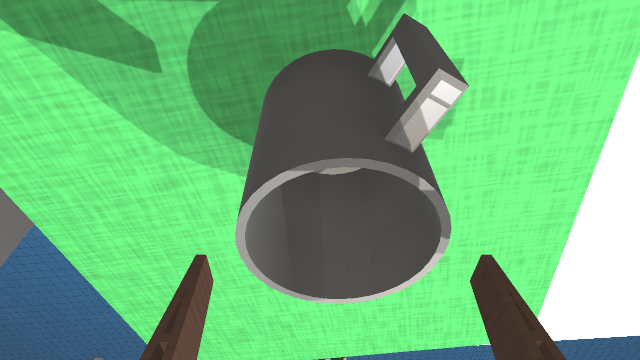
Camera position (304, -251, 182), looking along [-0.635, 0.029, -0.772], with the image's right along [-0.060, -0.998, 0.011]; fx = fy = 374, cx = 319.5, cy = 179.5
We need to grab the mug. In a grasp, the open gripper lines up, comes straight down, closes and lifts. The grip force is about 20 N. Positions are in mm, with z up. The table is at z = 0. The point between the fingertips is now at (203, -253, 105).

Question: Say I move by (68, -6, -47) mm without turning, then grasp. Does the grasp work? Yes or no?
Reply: No

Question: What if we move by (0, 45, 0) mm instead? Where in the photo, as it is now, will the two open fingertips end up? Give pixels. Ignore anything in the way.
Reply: (74, 274) and (338, 274)

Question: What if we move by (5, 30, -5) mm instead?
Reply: (119, 250) and (383, 250)

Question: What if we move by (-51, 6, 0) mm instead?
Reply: (227, 346) and (436, 345)

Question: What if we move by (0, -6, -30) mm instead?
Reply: (243, 202) and (466, 203)
